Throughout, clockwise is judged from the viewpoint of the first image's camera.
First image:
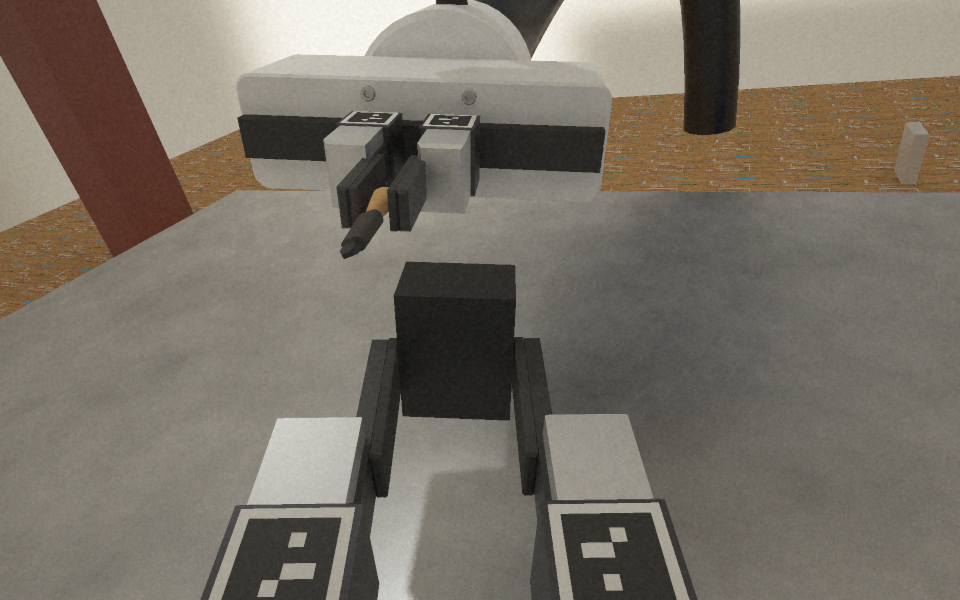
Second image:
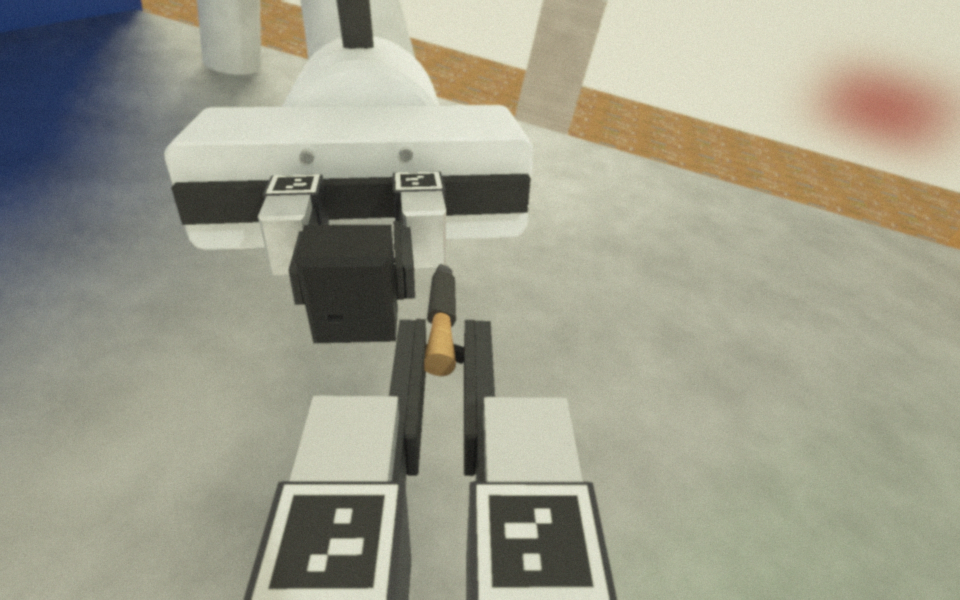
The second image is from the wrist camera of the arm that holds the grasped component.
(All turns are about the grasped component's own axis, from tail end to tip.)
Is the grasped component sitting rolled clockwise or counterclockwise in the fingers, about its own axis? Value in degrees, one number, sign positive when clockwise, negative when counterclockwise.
-23
